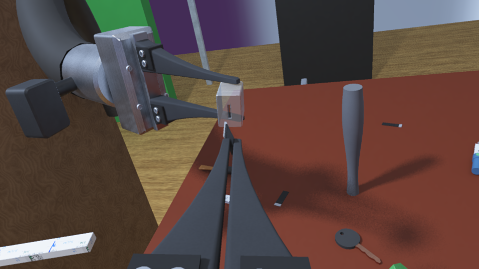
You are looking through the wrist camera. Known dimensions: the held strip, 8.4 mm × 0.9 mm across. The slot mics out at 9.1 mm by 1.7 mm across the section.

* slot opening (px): (229, 111)
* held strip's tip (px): (224, 128)
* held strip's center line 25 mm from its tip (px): (231, 143)
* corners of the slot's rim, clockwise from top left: (227, 105), (230, 105), (230, 118), (228, 118)
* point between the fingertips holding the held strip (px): (232, 141)
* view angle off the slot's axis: 26.9°
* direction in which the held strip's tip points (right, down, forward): [-0.18, -0.31, 0.93]
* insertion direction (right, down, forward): [0.08, -0.50, 0.86]
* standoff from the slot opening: 26.4 mm
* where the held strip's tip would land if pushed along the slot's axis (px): (229, 108)
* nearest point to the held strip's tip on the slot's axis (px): (224, 132)
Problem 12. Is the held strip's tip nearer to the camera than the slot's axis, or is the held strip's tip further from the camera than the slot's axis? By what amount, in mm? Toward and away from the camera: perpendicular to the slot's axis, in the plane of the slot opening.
nearer, 2.2 mm
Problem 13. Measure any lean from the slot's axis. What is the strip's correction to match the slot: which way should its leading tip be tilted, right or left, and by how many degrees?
Right, 11.8 degrees
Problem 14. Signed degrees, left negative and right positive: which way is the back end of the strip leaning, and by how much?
+11.8°
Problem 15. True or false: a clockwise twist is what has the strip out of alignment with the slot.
True
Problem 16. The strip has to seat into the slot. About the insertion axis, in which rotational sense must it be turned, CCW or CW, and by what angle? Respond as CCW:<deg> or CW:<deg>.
CCW:9.2
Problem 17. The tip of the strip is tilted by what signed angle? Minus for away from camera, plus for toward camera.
-14.9°
